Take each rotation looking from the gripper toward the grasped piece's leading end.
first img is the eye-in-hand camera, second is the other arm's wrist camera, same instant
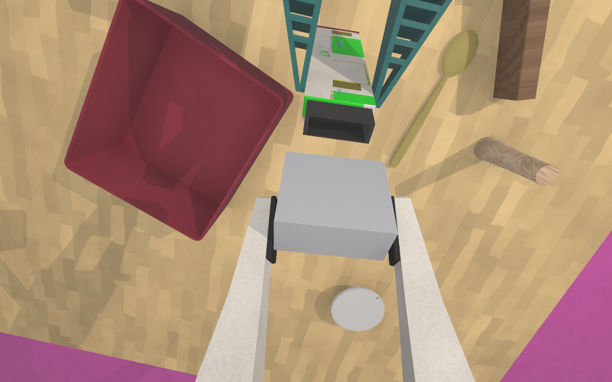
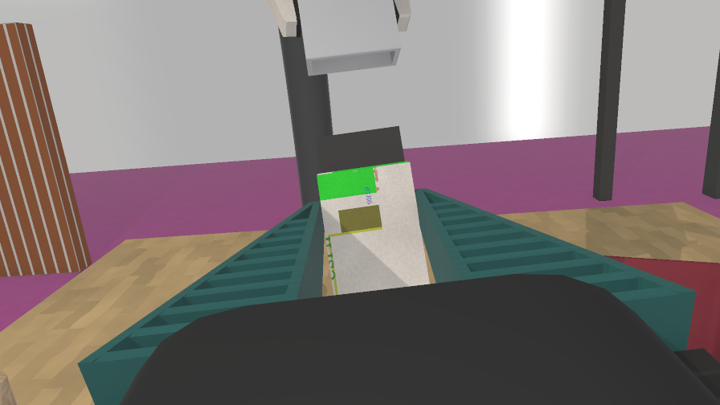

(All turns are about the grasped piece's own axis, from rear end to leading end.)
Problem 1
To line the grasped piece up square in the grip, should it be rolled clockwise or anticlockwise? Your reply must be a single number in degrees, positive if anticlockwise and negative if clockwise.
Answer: 9
